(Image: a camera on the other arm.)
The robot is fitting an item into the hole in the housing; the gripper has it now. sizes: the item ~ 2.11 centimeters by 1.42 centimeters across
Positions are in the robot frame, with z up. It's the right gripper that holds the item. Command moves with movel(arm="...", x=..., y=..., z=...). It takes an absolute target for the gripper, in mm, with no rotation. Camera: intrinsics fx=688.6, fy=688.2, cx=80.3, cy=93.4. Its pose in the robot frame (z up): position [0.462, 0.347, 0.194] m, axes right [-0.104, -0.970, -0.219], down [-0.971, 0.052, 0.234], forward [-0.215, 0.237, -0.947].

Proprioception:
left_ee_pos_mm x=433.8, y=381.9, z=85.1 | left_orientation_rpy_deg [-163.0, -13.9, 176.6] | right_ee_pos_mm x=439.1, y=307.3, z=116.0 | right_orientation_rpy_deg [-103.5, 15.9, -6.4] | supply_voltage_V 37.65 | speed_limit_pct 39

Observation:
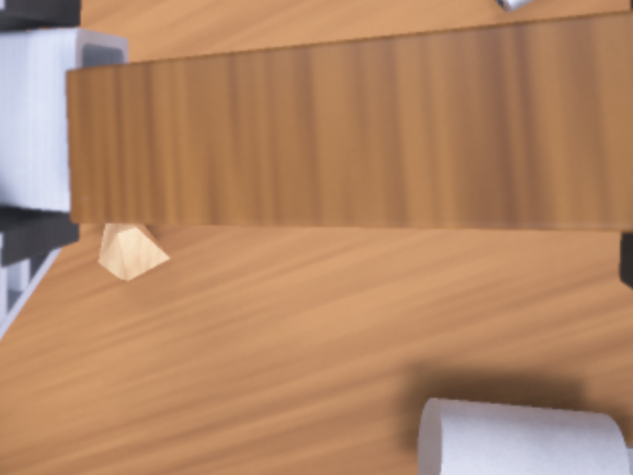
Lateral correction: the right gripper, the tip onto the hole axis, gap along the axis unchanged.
movel(arm="right", x=440.9, y=305.6, z=108.6)

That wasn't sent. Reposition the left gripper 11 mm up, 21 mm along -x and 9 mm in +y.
movel(arm="left", x=412.8, y=390.9, z=96.1)
